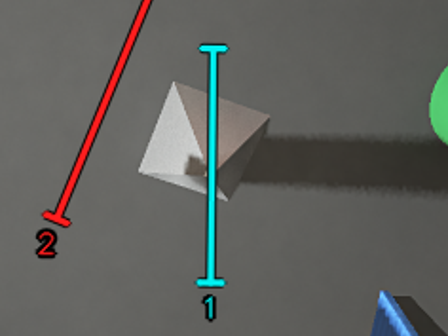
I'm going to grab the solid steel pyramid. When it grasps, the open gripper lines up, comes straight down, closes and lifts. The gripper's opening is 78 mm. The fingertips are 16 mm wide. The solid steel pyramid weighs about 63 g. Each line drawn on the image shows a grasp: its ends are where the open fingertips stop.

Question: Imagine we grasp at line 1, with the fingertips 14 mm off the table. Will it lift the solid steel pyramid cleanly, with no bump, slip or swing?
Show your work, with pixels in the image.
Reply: Open fingertips: (213, 48) and (210, 282)
Way in: clear.
The fingers overlap it by 7 mm from their tips.
They meet a corner or a slope.
That's too steep for friction to hold.
Answer: No.
